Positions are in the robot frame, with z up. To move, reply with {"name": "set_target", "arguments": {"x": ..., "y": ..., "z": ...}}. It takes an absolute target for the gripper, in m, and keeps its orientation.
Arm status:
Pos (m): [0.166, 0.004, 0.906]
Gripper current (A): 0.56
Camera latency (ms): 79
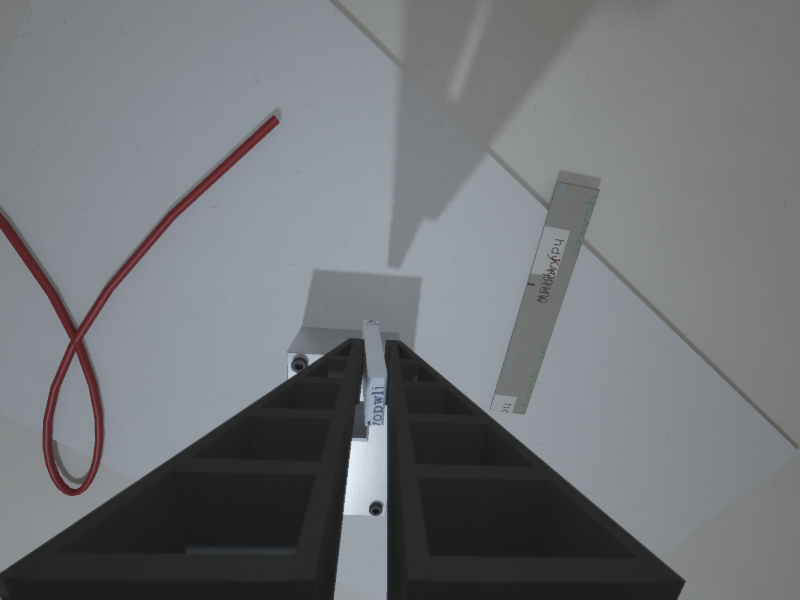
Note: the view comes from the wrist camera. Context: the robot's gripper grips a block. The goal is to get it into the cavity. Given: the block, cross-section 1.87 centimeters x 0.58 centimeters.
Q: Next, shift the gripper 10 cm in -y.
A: {"name": "set_target", "arguments": {"x": 0.166, "y": -0.096, "z": 0.906}}
